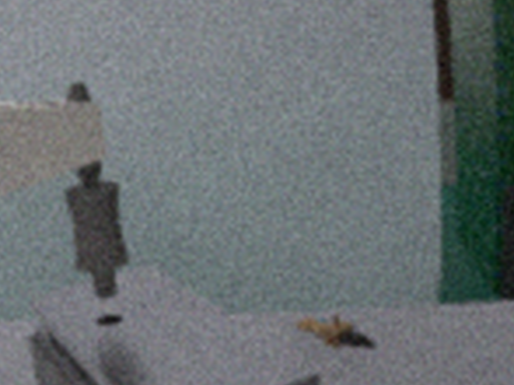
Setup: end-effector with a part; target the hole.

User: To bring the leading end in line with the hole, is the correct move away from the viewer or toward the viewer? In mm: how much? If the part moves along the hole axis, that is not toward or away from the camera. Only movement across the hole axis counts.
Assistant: Can't tell exactly from this view: probably between 7.0 mm toward and 5.0 mm away. I'd look again from closer, or from another side.
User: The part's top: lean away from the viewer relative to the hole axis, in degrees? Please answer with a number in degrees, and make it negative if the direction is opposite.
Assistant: 0
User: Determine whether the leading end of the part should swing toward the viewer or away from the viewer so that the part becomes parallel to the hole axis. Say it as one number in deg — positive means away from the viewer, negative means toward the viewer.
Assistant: 0
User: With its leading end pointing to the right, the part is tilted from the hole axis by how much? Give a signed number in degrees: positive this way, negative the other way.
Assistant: 0
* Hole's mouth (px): (109,320)
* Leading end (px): (106,294)
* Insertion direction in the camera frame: [0.14, 0.94, 0.31]
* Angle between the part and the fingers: 90°
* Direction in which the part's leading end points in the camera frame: [0.14, 0.94, 0.31]
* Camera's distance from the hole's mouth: 24.9 cm
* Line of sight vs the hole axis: 67°
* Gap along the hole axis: 8.8 mm
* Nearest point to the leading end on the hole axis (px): (106,294)
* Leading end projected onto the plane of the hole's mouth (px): (109,320)
